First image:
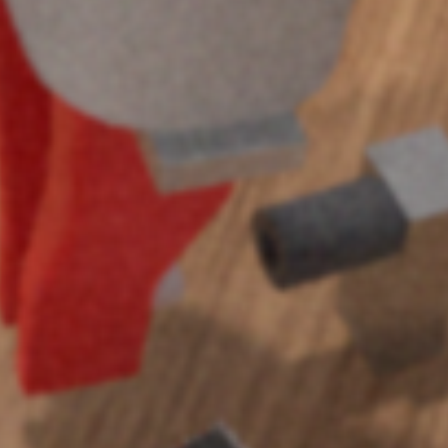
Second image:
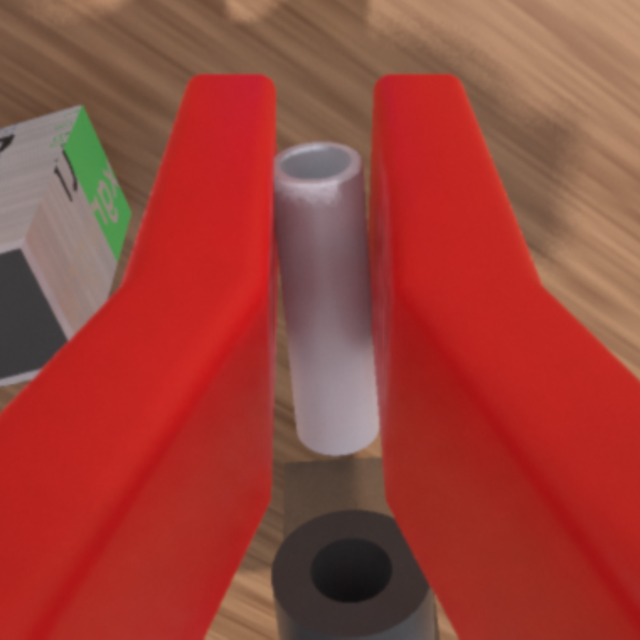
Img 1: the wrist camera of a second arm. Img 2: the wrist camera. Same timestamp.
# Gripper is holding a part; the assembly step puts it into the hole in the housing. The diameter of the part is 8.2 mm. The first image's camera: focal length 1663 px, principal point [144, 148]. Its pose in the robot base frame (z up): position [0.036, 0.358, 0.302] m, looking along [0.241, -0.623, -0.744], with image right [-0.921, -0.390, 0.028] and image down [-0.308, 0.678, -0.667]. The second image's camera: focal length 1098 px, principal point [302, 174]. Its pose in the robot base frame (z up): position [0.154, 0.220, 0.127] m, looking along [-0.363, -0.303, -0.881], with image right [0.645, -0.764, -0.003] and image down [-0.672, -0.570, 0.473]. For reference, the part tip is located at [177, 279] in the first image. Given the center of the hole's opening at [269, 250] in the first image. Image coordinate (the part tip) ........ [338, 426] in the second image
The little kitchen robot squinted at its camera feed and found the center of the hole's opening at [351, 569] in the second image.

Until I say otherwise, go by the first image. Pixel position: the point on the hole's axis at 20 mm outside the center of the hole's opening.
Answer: [176, 278]
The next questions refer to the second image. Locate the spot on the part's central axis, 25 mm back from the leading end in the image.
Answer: [319, 206]
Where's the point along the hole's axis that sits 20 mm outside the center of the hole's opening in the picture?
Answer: [338, 425]
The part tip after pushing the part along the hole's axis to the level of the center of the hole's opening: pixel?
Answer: [350, 569]
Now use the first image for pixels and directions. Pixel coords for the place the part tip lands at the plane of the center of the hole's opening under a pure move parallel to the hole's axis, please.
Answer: [269, 250]
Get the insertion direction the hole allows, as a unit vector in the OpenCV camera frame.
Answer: [0.93, -0.26, 0.27]
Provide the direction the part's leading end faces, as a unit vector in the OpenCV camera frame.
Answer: [0.93, -0.26, 0.27]
